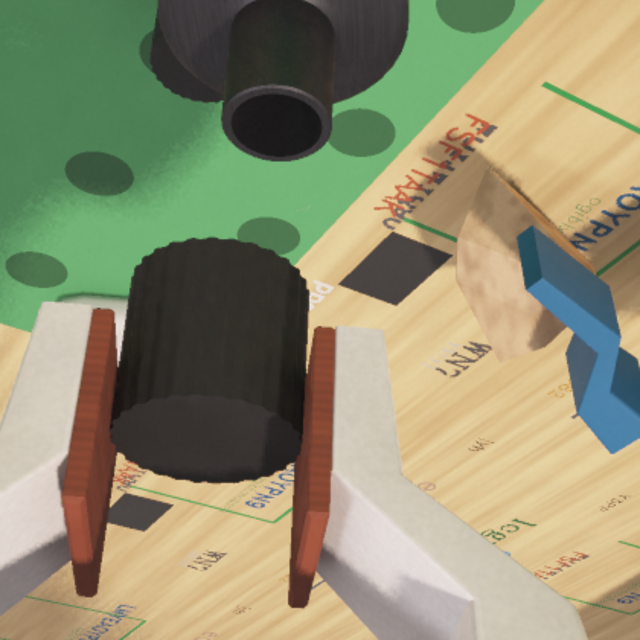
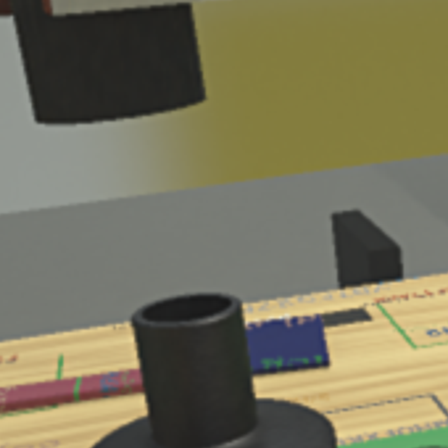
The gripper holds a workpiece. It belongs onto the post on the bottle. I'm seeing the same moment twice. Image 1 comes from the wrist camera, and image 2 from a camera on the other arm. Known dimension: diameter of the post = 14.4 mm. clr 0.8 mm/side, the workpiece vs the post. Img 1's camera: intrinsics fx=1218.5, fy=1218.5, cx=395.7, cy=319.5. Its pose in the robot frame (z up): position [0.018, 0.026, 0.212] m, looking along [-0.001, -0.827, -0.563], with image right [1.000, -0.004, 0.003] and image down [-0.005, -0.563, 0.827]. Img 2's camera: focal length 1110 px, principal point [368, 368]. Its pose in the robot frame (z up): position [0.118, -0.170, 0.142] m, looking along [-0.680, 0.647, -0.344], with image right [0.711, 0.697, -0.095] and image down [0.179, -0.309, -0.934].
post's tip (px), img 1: [276, 126]
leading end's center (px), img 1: [221, 290]
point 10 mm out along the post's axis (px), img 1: [272, 185]
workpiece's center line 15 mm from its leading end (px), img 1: [210, 400]
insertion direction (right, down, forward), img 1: [0.00, -0.83, 0.56]
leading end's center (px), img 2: [121, 109]
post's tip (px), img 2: [186, 308]
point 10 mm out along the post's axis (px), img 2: [174, 232]
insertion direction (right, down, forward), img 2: [0.09, 0.93, 0.34]
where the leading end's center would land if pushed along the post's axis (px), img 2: [154, 305]
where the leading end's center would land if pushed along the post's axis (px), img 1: [236, 132]

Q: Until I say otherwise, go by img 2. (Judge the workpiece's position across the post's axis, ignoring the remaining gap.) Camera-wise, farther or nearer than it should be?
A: Farther

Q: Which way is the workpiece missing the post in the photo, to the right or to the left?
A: It's missing it to the left.

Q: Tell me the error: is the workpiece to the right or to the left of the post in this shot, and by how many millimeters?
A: To the left, 4.0 millimeters

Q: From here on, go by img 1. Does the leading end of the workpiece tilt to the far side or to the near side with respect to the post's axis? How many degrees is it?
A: 1° to the near side

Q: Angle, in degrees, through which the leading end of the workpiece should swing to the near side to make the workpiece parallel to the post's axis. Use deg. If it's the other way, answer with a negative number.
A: -1
